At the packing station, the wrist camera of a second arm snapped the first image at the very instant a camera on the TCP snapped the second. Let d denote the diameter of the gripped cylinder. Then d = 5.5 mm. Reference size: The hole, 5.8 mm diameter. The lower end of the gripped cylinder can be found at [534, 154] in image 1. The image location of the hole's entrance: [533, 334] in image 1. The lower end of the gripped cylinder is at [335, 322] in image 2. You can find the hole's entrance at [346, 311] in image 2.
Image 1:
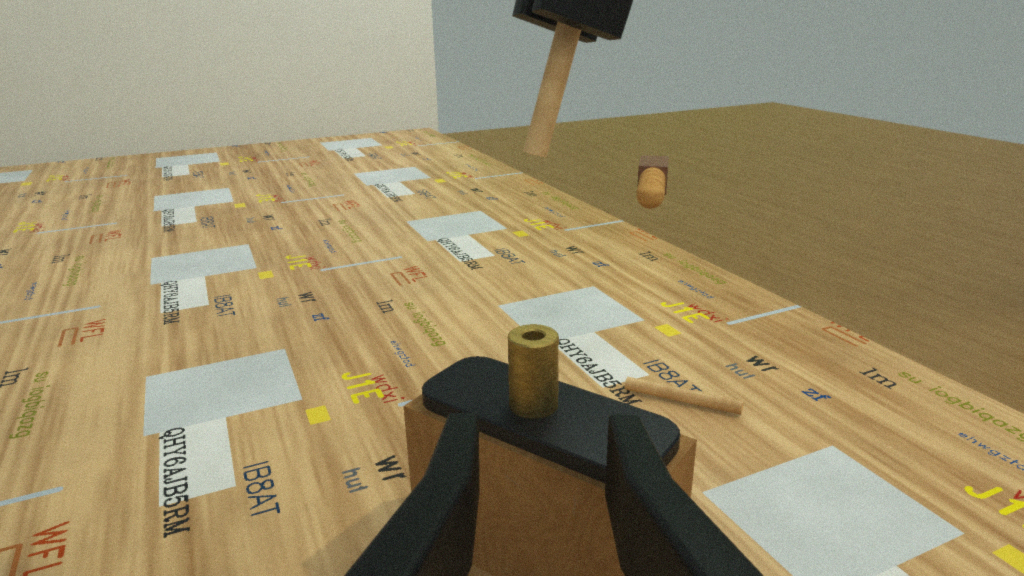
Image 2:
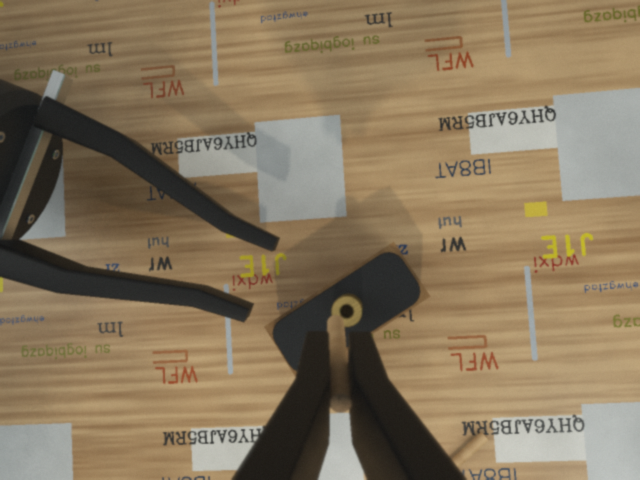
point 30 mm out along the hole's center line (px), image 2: [343, 318]
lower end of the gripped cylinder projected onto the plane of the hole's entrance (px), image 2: [342, 311]
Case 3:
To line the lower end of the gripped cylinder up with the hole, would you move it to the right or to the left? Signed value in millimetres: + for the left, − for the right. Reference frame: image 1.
0.6
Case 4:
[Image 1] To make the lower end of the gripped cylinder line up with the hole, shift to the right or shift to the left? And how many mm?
0.6 mm left
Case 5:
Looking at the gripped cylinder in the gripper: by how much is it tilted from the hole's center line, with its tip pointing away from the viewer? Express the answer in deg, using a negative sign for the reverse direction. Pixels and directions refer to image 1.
-12
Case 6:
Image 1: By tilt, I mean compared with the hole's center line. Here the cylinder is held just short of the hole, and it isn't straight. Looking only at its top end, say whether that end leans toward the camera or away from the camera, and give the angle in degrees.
Away from the camera, 12°
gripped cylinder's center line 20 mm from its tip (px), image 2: [337, 351]
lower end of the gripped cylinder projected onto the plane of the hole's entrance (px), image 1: [535, 337]
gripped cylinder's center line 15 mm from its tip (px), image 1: [552, 89]
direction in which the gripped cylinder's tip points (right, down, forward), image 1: [-0.26, 0.95, 0.18]
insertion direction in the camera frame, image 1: [0.01, 0.92, 0.39]
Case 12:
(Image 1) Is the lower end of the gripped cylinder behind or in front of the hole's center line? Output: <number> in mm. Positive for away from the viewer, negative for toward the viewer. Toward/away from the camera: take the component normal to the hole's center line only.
-1.6
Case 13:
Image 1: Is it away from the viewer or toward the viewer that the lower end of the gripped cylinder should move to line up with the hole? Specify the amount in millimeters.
1.6 mm away
